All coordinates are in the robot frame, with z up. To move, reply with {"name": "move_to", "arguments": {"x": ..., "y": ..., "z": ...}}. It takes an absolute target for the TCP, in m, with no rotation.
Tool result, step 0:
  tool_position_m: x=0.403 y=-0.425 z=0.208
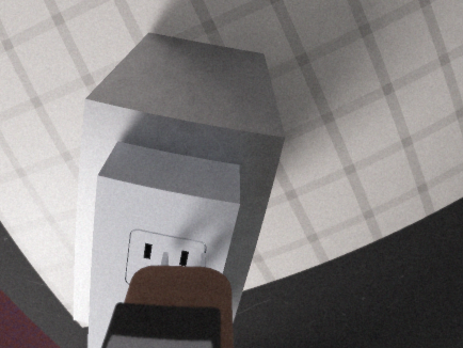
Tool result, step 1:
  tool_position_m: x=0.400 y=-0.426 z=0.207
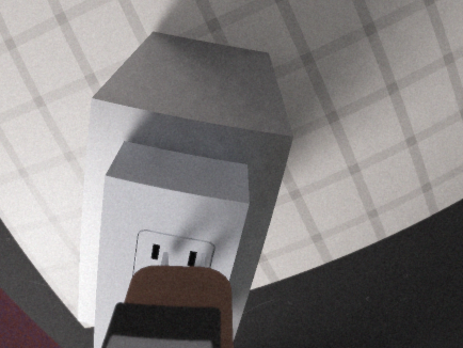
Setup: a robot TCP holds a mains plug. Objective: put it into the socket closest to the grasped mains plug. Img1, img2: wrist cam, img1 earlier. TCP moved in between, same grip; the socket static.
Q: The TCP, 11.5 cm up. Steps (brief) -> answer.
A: Now at x=0.400 y=-0.426 z=0.207
Move by x=0.000 y=0.000 z=0.115
x: 0.400 + 0.000 = 0.400
y: -0.426 + 0.000 = -0.426
z: 0.207 + 0.115 = 0.322
Final answer: {"name": "move_to", "arguments": {"x": 0.400, "y": -0.426, "z": 0.322}}
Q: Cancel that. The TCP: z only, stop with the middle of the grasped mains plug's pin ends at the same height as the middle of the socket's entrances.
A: {"name": "move_to", "arguments": {"x": 0.400, "y": -0.426, "z": 0.205}}
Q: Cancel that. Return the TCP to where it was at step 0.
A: {"name": "move_to", "arguments": {"x": 0.403, "y": -0.425, "z": 0.208}}
